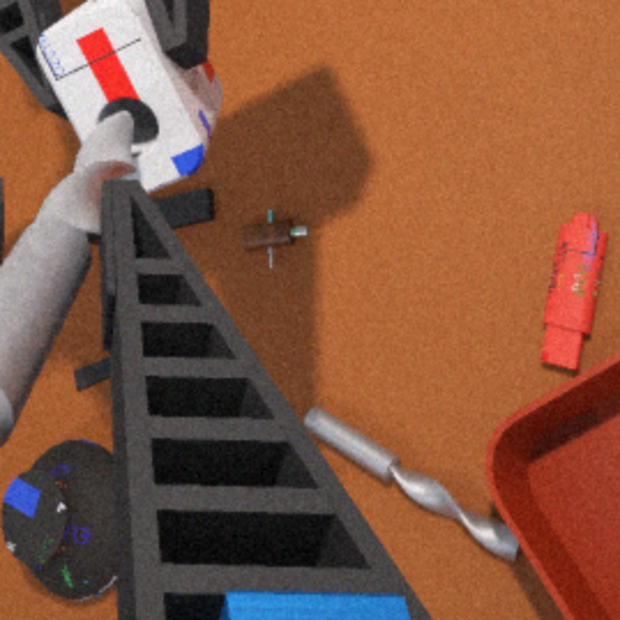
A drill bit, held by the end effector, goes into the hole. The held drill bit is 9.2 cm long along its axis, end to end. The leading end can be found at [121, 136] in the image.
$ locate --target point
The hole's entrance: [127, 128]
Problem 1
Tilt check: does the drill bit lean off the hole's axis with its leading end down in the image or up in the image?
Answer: Up
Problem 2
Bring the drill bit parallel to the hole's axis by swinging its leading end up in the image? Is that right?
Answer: No
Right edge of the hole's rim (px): [158, 130]
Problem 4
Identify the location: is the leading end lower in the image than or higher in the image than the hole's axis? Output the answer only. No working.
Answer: Lower
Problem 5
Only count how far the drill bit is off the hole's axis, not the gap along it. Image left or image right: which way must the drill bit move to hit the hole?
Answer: Image right
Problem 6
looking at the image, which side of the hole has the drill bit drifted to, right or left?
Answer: left
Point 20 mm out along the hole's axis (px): [107, 159]
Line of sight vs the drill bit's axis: 23.2 degrees
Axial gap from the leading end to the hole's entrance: 0.28 cm
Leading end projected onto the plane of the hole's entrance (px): [123, 132]
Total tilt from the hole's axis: 2.9 degrees
